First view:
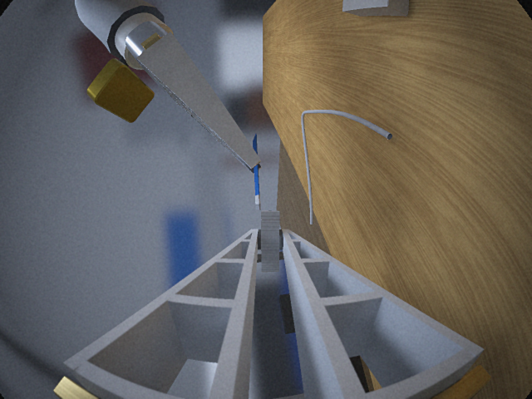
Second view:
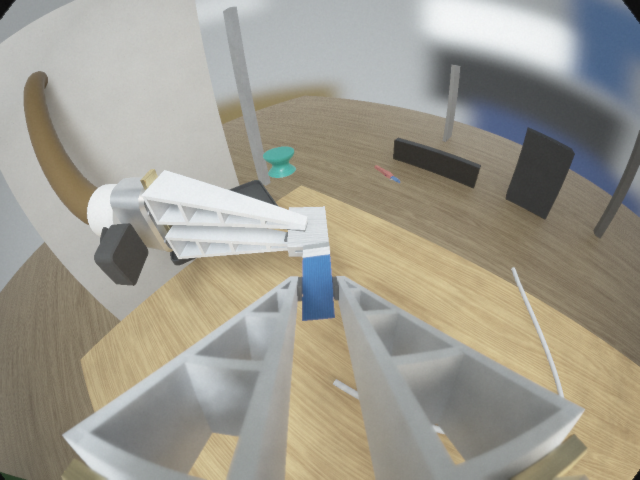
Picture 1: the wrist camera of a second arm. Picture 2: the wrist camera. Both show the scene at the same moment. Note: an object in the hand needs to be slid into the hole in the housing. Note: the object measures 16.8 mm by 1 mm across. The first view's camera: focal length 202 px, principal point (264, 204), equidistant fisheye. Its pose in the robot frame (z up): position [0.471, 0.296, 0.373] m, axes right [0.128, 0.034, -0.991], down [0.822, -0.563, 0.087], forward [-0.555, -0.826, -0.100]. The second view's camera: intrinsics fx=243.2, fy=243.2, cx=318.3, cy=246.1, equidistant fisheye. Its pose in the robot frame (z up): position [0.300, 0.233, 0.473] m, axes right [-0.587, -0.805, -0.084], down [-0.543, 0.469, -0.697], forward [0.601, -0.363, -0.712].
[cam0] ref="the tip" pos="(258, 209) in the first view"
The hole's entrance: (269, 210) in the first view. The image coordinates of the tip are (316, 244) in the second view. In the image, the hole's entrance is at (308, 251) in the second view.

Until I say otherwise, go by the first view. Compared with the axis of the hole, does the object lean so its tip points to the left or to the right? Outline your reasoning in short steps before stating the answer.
Tip at (258, 209)
50 mm back along its center line: (254, 140)
If it were straight, that would be at (258, 140)
The difference has a component of 3.8 px to the left
At about 1.38 px/mm, that's 3.8 / 1.38 = 2.8 mm
Its tail end leans asin(2.8 / 50) = 3° that way, so its tip points to the right
Answer: Right
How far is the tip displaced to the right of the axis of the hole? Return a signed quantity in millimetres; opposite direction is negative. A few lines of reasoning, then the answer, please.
Tip at (258, 209), hole at (269, 210)
Gap along the axis ≈ 0.8 mm
Pushed straight in, it lands at (258, 210)
Its miss has a component of 11.7 px to the left
Scale that way ≈ 1.46 px/mm
Offset = 11.7 / 1.46 = 8.0 mm
Answer: -8.0
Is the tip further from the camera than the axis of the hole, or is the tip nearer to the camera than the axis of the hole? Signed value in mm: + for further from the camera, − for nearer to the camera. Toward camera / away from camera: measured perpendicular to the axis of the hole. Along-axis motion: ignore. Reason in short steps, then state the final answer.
The first view: tip at (258, 209), hole at (269, 210)
The second view: tip at (316, 244), hole at (308, 251)
Let g be the gap along the axis, d the offset away from the first view's camera, and s the offset to the right in the first view
s ≈ -8.0 mm
In the first view it looks 0.8 mm out along the axis: 1.0 g + 0.01 d = 0.8
In the second view it looks 5.0 mm across the axis (right is positive): 1.0 d = 5.0
Solving: g = 0.8 mm, d = 5.0 mm
Answer: +5.0
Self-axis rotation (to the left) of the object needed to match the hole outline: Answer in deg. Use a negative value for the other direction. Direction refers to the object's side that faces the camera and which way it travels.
+11
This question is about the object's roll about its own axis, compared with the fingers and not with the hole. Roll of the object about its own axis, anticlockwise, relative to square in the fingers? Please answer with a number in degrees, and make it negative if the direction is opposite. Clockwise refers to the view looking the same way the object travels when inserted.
+11
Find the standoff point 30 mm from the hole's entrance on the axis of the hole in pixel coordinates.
(269, 166)
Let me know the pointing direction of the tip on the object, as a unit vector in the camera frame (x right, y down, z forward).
[0.05, 1.00, 0.01]
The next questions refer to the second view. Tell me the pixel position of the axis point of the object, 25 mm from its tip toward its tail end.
(317, 276)
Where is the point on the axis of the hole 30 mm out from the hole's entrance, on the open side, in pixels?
(309, 291)
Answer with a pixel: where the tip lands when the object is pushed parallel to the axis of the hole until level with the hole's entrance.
(315, 243)
